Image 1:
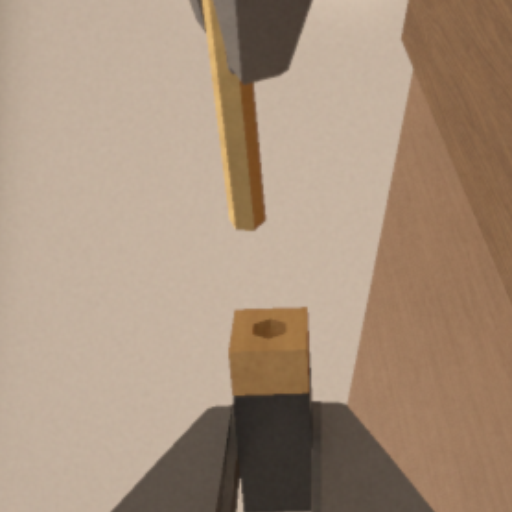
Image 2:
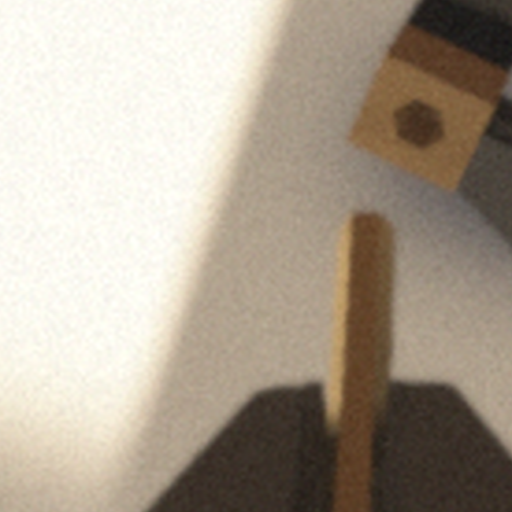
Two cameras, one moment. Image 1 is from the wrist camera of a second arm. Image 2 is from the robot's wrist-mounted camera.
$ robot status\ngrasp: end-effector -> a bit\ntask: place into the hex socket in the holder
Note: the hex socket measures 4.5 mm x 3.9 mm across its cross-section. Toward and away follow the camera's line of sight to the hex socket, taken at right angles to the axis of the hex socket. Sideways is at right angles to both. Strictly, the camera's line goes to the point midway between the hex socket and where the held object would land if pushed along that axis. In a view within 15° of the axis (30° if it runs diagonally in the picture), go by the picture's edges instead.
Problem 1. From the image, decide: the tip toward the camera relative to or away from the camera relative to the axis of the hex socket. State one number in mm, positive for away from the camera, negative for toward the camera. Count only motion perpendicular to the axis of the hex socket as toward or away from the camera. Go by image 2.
1

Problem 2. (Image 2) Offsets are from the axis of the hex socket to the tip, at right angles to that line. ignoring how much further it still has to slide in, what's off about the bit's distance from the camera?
it's too far

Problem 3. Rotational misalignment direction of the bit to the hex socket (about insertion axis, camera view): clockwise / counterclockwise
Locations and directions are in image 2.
counterclockwise

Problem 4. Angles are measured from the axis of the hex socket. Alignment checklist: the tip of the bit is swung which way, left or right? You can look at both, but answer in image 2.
left

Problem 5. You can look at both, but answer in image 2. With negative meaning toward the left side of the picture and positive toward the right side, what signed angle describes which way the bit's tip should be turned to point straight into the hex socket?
+15°
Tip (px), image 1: [247, 221]
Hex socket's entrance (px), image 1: [269, 328]
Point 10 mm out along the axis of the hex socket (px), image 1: [263, 251]
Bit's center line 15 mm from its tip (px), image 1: [235, 104]
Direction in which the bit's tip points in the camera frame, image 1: [0.02, 0.73, 0.68]
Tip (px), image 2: [367, 229]
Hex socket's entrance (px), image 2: [419, 124]
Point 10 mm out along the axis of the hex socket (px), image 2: [385, 186]
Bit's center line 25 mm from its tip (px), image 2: [356, 470]
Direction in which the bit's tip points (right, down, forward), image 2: [-0.01, -0.56, 0.83]
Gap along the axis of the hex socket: 14 mm
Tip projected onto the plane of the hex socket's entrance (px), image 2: [416, 140]
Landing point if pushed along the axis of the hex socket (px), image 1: [256, 330]

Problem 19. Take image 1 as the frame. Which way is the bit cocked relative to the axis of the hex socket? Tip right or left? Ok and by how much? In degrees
Right, 1°

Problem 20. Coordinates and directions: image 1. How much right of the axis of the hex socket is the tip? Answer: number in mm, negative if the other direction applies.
-1

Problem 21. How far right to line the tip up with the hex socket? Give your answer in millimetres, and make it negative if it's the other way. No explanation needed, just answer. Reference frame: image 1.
1

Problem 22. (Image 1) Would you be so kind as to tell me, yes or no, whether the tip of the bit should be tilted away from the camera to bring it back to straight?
No

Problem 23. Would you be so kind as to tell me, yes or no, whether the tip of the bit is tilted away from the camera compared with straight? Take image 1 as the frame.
Yes
